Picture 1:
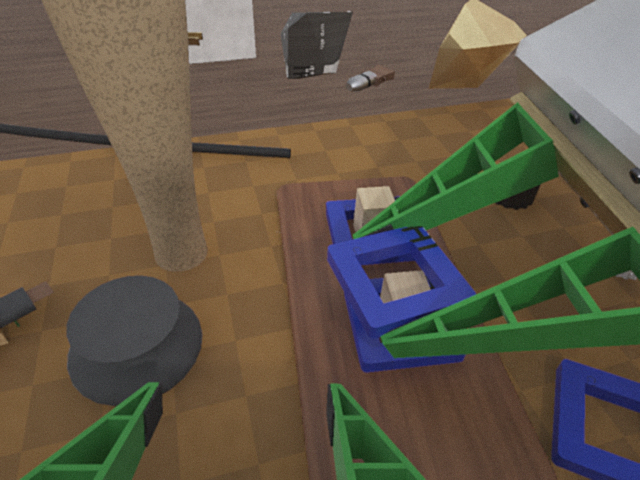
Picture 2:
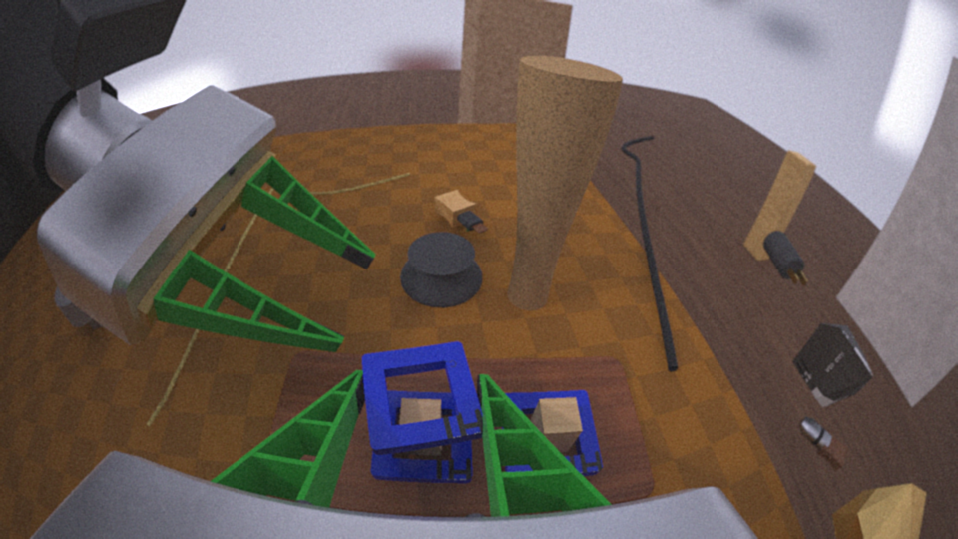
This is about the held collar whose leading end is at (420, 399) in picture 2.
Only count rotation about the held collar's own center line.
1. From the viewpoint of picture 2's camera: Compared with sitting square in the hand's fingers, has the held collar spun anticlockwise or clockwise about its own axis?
anticlockwise

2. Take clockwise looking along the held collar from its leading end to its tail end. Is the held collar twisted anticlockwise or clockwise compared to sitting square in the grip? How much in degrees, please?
clockwise, 13°

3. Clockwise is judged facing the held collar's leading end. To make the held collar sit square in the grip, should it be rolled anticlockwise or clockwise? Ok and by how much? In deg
anticlockwise, 13°

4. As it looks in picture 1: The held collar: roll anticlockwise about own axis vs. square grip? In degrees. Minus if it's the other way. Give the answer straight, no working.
+13
